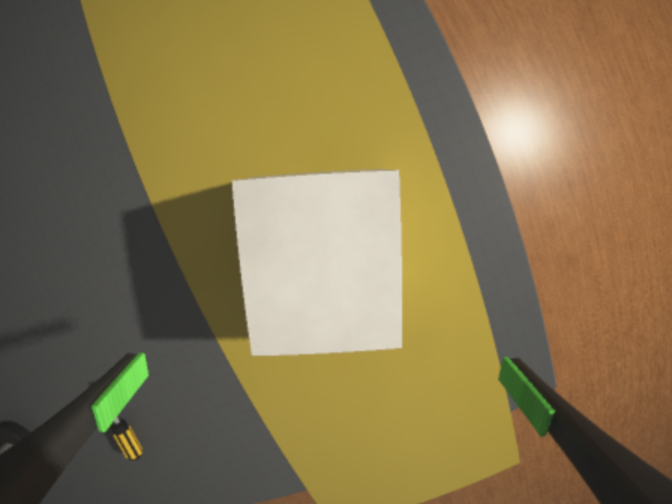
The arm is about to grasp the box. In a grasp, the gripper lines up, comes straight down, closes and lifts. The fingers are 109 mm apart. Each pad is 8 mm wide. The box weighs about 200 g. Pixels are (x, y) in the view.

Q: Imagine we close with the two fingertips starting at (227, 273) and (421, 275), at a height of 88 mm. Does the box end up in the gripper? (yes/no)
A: no
